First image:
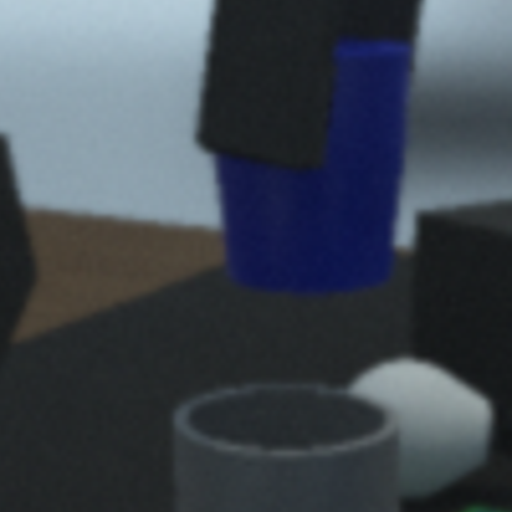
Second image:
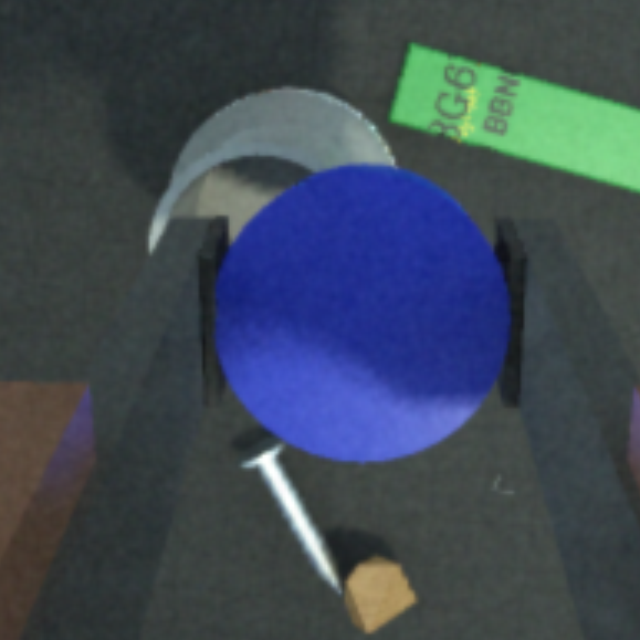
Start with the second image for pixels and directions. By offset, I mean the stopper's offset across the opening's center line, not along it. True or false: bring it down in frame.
True
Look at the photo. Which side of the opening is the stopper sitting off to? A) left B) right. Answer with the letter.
B
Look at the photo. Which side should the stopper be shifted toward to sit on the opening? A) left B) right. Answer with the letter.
A
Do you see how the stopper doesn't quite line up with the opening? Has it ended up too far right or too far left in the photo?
It's ended up too far right.
